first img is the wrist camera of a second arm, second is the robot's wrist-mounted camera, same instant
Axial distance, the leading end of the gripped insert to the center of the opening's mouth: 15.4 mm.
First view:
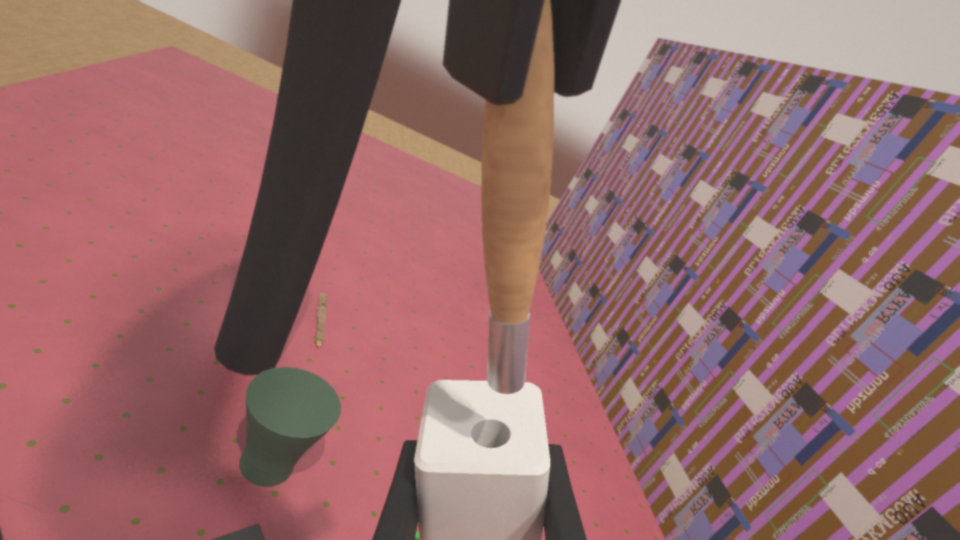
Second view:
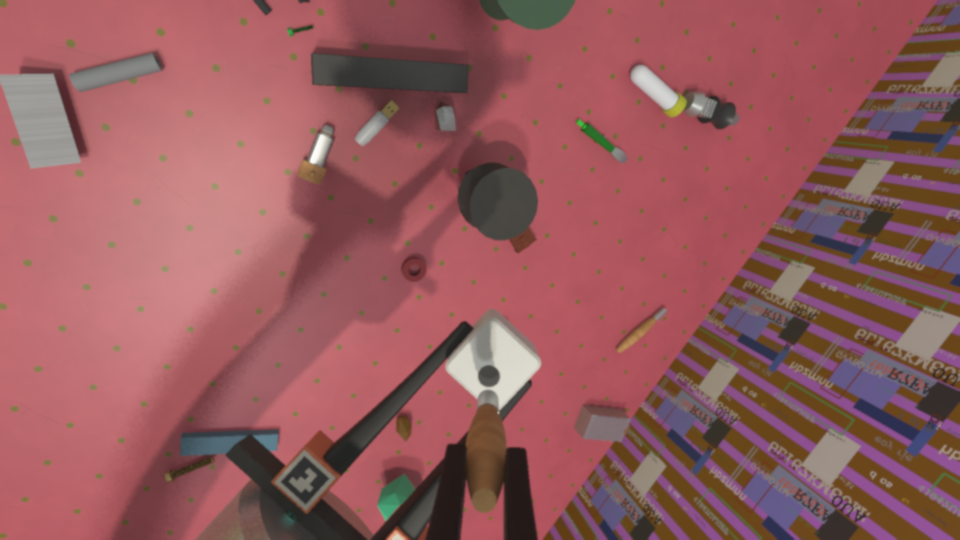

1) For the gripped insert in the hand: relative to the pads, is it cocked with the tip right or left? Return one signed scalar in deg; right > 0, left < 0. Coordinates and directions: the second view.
0

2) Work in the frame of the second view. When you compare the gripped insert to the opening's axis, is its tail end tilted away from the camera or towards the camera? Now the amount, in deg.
0°

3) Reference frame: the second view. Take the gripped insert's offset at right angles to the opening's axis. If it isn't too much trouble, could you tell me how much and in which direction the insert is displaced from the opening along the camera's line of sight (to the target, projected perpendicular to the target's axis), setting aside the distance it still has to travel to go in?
3.8 mm away from the camera

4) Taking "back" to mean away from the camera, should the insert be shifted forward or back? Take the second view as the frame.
forward
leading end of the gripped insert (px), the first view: (506, 382)
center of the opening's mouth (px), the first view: (490, 432)
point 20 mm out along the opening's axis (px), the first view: (493, 352)
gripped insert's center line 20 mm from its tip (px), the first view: (510, 287)
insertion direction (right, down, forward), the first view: [-0.02, 0.89, 0.45]
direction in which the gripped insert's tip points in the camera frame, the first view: [-0.02, 0.89, 0.45]
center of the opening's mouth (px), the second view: (488, 376)
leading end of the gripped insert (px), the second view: (488, 399)
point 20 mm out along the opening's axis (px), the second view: (488, 392)
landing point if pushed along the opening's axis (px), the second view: (488, 386)
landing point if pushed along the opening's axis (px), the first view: (502, 443)
